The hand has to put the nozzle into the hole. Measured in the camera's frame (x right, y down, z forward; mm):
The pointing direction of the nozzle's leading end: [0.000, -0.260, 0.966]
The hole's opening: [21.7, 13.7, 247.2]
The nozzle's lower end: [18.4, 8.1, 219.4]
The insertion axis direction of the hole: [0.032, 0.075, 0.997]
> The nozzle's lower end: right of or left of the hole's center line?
Left

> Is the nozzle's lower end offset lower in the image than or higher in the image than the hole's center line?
Higher

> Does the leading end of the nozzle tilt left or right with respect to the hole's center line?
Left

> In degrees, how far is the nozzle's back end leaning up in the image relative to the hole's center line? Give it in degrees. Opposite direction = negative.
-19
